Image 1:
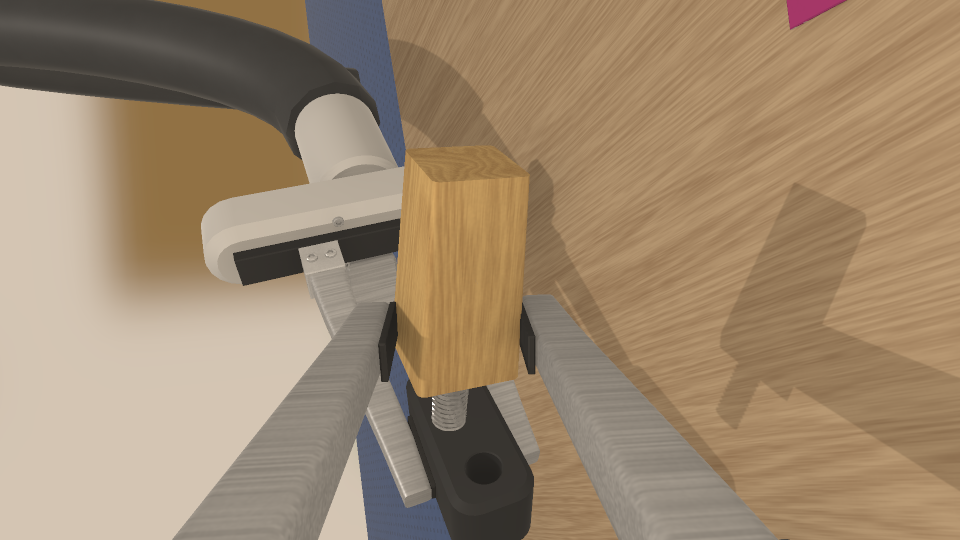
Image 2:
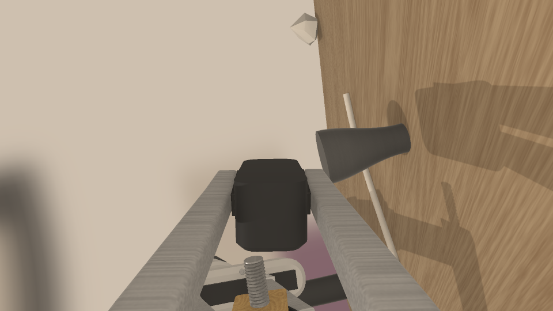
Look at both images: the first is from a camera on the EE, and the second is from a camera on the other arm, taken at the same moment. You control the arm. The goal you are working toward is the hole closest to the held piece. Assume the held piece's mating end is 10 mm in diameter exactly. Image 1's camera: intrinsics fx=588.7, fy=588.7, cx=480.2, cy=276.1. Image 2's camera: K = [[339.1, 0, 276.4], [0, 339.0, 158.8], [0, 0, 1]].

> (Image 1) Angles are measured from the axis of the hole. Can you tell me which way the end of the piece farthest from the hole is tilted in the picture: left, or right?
Right

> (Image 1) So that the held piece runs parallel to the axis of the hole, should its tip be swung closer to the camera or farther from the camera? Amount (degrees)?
Farther, 8°

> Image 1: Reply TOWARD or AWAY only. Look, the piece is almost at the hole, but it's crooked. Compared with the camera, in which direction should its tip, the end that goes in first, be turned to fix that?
AWAY

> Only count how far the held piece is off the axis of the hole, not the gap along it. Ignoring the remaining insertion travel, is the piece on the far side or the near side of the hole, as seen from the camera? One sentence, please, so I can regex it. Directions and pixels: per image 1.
It is on the far side.

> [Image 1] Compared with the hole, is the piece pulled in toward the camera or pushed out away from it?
Pushed out

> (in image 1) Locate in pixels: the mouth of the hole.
[484, 467]

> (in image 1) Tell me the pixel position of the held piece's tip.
[448, 419]

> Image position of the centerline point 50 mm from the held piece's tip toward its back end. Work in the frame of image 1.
[459, 263]

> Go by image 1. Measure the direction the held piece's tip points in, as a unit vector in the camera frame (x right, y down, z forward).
[-0.08, 0.87, 0.49]

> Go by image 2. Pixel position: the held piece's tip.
[253, 258]

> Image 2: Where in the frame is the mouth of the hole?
[270, 213]

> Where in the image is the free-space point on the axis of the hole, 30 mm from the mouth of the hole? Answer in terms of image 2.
[271, 271]

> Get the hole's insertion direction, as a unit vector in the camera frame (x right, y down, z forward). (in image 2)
[-0.01, -0.99, -0.14]

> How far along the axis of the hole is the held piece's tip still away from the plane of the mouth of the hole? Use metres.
0.0209 m

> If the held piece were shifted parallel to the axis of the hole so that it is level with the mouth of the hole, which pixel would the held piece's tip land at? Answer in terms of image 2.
[252, 217]

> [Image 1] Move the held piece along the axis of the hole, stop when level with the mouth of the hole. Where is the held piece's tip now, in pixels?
[451, 464]

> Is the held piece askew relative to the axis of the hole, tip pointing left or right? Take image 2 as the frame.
Left

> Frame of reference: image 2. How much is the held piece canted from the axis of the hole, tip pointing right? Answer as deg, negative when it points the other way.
-7

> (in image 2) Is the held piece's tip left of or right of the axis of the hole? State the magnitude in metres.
Left, 0.0089 m

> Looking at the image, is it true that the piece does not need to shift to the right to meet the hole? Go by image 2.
No
